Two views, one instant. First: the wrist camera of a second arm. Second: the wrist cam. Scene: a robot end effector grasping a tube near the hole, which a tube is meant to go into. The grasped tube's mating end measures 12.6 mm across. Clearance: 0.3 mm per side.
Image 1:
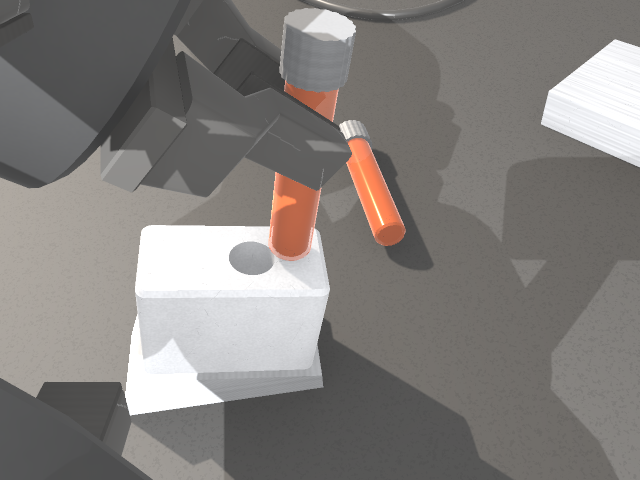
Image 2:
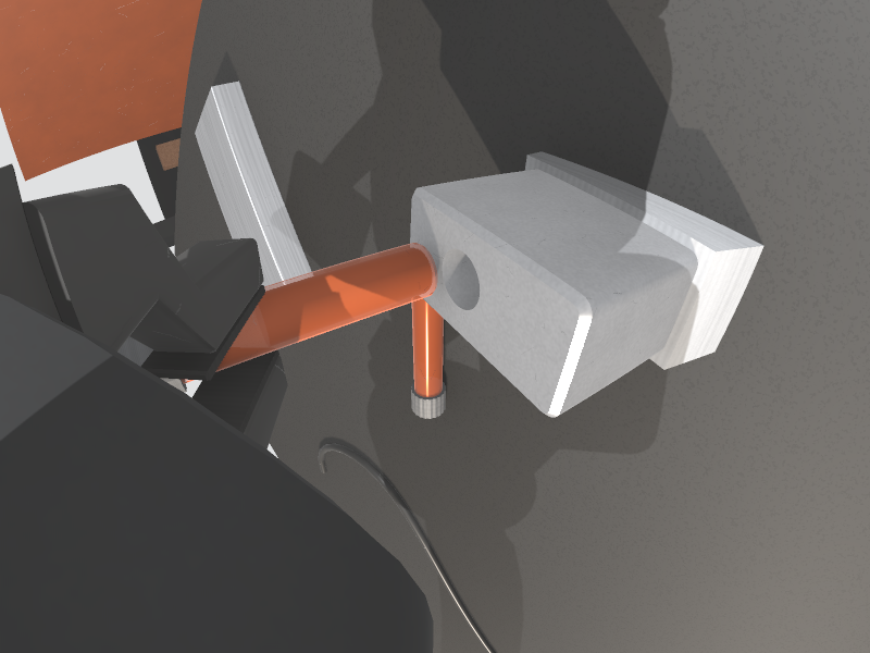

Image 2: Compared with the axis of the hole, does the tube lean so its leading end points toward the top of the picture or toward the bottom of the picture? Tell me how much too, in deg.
1 degree up

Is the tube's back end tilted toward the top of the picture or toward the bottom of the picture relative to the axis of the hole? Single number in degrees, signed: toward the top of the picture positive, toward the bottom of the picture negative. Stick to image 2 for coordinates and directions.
-1

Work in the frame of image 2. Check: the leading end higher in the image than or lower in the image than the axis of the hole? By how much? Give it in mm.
5 mm higher

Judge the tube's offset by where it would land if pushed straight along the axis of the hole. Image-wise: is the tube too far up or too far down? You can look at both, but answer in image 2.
Too far up

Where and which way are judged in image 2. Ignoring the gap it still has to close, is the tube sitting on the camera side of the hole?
No

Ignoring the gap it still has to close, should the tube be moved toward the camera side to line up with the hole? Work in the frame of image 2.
Yes
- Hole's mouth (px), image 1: x=251, y=257
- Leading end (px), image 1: x=289, y=246
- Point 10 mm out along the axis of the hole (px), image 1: x=254, y=233
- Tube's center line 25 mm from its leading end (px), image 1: x=298, y=180
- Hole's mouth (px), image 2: x=460, y=279
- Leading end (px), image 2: x=423, y=268
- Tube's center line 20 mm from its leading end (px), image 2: x=342, y=294
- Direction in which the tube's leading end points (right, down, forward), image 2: [0.83, -0.31, 0.47]
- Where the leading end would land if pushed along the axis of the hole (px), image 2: x=430, y=266
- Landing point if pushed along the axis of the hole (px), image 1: x=288, y=251
